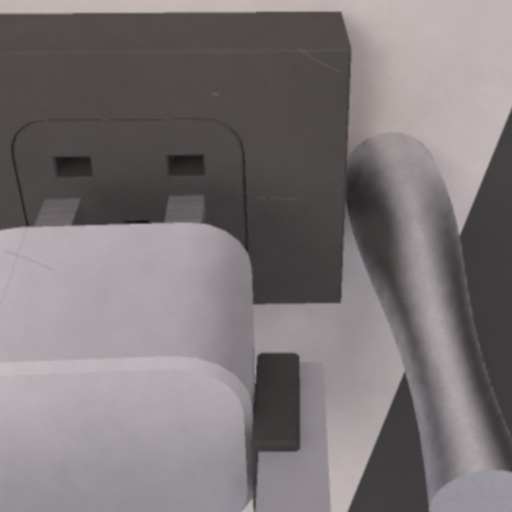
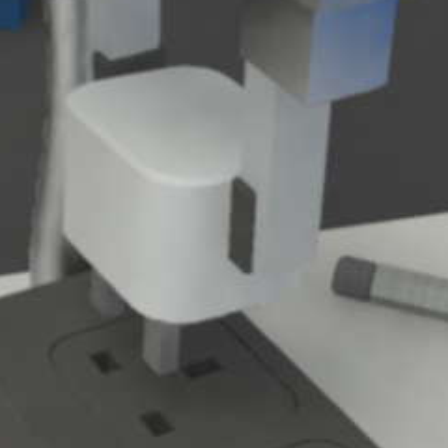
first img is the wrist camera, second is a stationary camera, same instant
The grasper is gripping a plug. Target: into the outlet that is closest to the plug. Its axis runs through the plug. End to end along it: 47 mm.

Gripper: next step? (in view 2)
Tilt the plug's tail end 3 deg nearer to the camera, pivoting on its tip. Shift the plug 1.7 mm nearer to the camera. Then push it straight in.
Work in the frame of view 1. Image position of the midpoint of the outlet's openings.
[135, 208]
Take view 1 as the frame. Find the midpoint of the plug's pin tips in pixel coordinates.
[132, 246]
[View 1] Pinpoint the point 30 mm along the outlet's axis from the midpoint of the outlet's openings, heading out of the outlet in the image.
[104, 304]
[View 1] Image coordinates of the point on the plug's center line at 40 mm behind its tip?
[93, 420]
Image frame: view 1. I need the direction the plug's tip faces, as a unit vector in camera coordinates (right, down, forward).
[-0.05, -0.52, 0.85]
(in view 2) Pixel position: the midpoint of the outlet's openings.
[171, 377]
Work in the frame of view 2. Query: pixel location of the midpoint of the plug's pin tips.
[173, 325]
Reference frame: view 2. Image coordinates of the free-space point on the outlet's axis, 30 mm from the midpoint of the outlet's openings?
[176, 256]
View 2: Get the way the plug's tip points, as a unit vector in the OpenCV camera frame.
[-0.04, 0.86, 0.51]
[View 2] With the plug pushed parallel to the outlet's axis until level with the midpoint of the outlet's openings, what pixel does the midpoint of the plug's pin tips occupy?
[171, 371]
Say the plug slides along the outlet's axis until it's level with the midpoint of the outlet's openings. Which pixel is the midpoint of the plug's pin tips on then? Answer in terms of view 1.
[142, 212]
